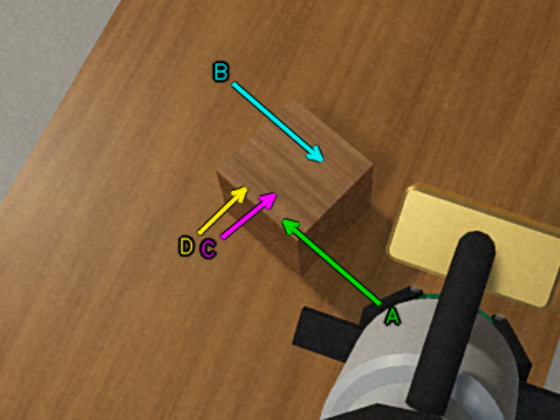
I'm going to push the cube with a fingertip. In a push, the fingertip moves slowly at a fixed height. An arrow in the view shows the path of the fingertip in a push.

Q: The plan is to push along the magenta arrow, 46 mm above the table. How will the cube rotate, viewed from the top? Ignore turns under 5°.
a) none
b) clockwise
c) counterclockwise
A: a
